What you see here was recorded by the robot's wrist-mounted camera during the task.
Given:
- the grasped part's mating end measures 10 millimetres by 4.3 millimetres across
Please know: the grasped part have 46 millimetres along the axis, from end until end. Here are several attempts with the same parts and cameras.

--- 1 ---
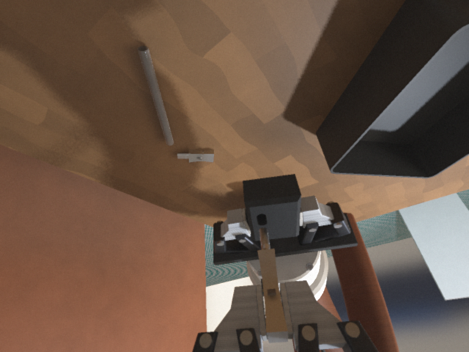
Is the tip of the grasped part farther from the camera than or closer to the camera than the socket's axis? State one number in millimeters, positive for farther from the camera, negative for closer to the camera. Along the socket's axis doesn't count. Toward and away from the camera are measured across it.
0

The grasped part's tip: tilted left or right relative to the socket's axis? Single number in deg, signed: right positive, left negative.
0

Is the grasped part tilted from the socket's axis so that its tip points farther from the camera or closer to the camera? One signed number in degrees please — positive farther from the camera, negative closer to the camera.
0

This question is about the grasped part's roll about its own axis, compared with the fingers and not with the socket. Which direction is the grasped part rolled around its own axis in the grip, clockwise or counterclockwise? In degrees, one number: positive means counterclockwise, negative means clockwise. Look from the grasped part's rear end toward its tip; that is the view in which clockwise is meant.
0

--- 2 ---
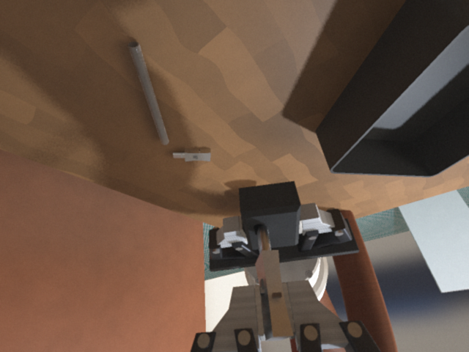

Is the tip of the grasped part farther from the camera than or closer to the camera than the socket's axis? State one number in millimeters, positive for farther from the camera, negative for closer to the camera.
-1

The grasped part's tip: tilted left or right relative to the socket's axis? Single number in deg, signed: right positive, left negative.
-1

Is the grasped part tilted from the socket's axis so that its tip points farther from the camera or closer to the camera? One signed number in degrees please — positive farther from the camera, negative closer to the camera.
-5

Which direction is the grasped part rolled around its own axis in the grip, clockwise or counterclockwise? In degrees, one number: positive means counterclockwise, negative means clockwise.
-14

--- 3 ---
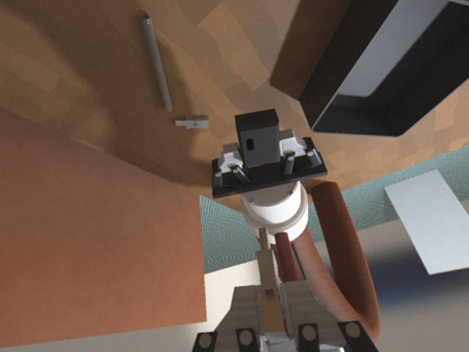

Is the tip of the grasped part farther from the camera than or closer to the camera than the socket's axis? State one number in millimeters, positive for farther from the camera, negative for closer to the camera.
3

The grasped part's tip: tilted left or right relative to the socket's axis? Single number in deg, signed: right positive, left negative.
2

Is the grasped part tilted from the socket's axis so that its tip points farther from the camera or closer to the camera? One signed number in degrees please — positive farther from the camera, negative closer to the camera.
3

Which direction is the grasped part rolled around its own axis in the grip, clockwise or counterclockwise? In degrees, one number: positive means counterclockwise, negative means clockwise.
5

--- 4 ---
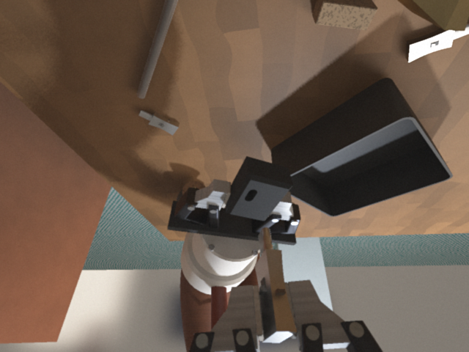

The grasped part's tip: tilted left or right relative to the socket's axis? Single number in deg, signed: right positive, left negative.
0

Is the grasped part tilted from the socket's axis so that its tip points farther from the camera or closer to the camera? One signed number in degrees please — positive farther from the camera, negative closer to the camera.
0

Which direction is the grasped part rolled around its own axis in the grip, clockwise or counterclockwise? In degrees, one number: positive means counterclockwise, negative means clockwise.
-22
